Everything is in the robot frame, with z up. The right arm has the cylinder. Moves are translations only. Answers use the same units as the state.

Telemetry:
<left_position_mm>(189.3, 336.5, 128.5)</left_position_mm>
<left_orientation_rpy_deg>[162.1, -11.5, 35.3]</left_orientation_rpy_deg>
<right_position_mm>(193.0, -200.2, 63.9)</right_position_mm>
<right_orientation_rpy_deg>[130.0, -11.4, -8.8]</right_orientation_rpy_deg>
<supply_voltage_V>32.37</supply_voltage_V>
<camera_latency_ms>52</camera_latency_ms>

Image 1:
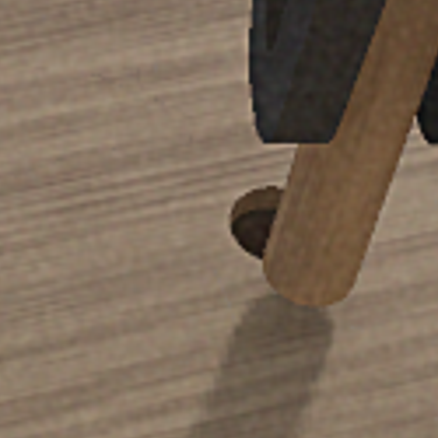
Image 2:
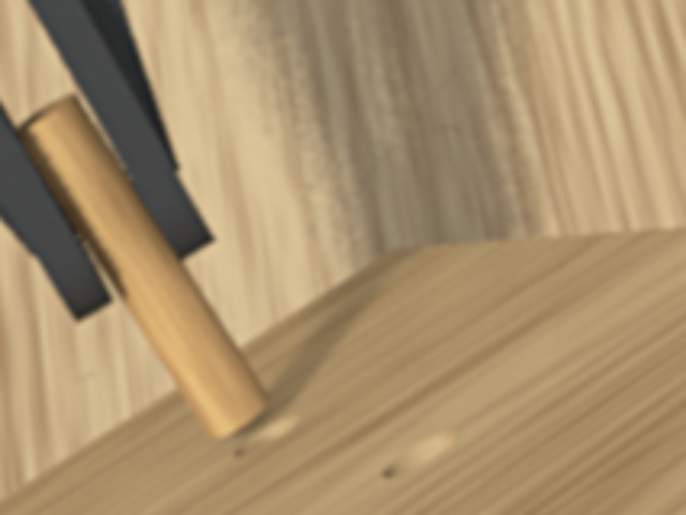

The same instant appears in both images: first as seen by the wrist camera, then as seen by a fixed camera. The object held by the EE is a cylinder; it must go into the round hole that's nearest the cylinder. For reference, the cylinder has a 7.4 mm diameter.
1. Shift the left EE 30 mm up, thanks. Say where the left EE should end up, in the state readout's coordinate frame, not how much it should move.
(189.3, 336.5, 158.5)
